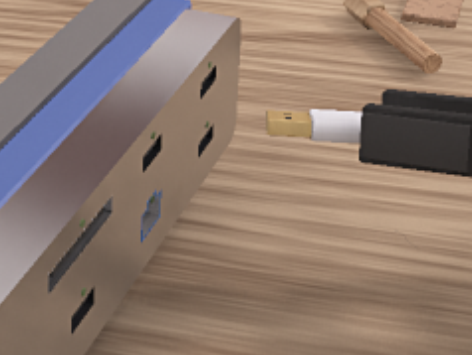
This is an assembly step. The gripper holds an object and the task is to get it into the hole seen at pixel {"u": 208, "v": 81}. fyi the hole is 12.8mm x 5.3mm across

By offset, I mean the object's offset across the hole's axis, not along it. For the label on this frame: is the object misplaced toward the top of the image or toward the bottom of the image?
Bottom

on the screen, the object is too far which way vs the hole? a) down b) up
a

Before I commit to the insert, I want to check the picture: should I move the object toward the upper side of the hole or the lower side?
Move it toward the upper side in the picture.

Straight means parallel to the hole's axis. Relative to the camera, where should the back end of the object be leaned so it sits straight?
Toward the camera

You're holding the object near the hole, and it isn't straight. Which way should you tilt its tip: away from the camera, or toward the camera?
away

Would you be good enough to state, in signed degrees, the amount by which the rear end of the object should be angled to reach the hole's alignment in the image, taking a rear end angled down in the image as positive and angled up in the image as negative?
+9.0°
